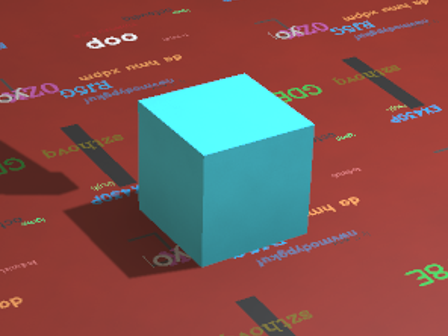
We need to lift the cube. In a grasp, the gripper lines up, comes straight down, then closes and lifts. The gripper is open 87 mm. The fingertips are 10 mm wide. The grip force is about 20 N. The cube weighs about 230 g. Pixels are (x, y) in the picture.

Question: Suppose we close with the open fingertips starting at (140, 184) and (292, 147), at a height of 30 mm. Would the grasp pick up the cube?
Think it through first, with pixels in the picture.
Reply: Way in: clear.
The fingers overlap it by 33 mm from their tips.
Width at the pads: 63 mm
Once gripped, the pads press on it about 5° from head-on.
Weight: about 230 g
Center of mass: (223, 167), 5 mm horizontally from the middle of where it's gripped
The pads can hold that.
Answer: Yes
